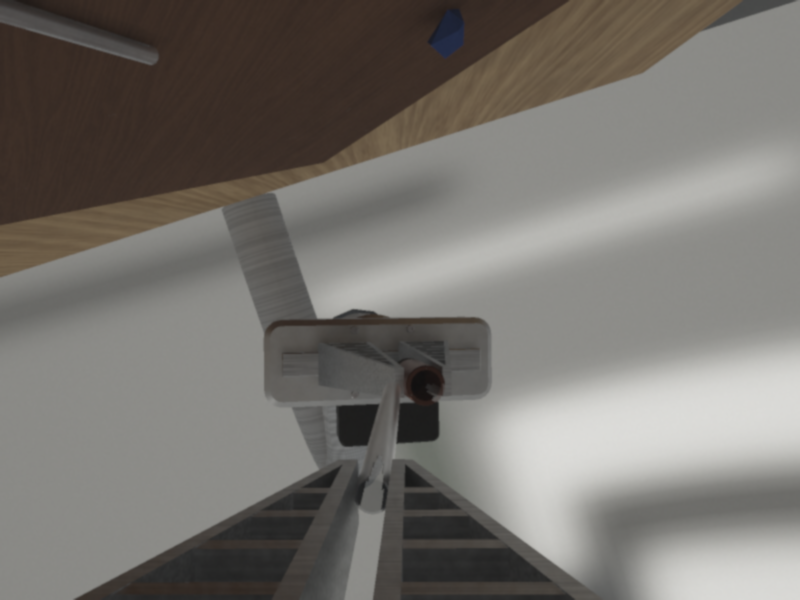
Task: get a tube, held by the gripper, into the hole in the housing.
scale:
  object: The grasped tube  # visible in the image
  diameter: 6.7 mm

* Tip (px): [392, 390]
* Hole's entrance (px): [425, 385]
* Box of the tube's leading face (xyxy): [384, 381, 400, 398]
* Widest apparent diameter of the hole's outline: 31 px
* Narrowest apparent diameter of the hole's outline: 30 px
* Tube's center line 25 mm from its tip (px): [390, 400]
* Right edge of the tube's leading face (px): [400, 390]
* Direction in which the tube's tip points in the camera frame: [0.02, 0.00, 1.00]
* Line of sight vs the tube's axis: 8 degrees
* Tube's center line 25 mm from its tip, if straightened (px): [404, 399]
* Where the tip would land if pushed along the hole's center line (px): [387, 386]
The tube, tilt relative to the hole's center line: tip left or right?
Right
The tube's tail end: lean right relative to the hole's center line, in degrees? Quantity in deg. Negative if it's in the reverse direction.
-11
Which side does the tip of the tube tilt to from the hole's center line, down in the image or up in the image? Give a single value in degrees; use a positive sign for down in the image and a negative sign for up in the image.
-1
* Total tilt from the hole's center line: 11 degrees
